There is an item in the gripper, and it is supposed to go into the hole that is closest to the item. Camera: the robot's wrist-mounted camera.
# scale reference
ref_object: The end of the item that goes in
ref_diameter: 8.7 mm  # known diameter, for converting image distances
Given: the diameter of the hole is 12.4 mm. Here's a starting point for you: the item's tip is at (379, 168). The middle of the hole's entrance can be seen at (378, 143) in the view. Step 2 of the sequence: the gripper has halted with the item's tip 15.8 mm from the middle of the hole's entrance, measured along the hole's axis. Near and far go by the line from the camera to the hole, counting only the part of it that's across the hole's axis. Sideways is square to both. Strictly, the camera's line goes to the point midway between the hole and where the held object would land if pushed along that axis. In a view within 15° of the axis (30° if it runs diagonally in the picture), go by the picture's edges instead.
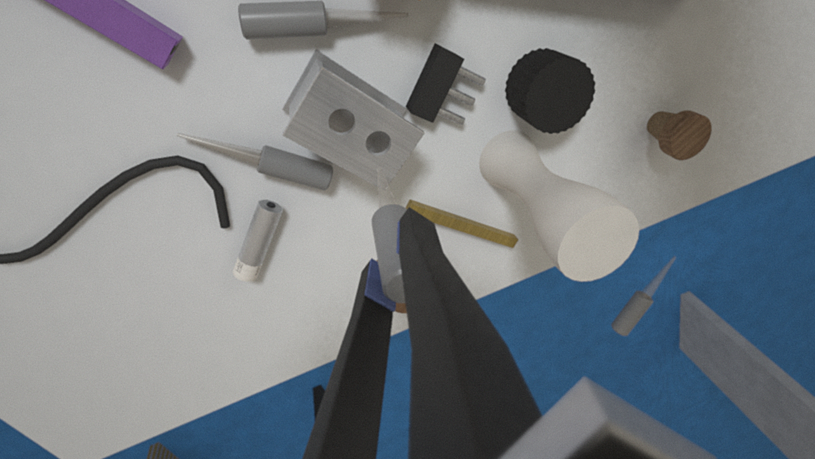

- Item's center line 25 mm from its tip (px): (386, 198)
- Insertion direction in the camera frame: [-0.24, -0.50, 0.83]
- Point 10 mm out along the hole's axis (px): (382, 151)
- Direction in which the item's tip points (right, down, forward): [-0.18, -0.59, 0.79]
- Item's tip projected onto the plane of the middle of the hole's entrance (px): (373, 155)
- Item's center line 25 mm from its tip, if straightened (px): (389, 193)
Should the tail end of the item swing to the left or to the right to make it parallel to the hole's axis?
Right
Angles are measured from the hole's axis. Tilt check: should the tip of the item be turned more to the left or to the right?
left
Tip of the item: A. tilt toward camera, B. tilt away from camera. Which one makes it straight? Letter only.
B
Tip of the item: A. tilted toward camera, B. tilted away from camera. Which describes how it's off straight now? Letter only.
A
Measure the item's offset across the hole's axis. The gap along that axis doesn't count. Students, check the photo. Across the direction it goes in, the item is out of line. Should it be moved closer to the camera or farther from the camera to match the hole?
Closer
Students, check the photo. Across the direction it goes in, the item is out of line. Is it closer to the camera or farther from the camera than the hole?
Farther
